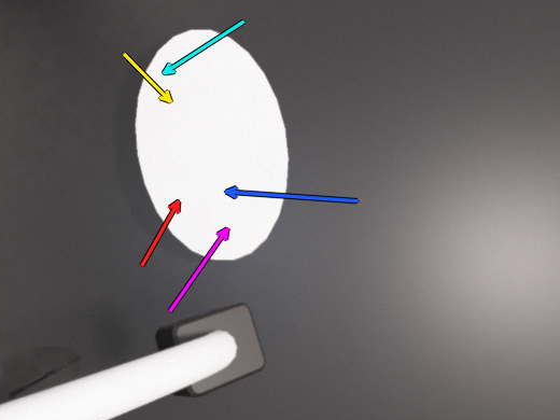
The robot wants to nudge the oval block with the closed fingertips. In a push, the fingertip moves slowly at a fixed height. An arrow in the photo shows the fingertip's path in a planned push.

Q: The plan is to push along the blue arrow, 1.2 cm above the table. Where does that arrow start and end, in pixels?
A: From (356, 201) to (226, 191)

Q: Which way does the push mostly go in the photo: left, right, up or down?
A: left

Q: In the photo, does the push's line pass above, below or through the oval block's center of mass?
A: Below it

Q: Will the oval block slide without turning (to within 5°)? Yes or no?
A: No
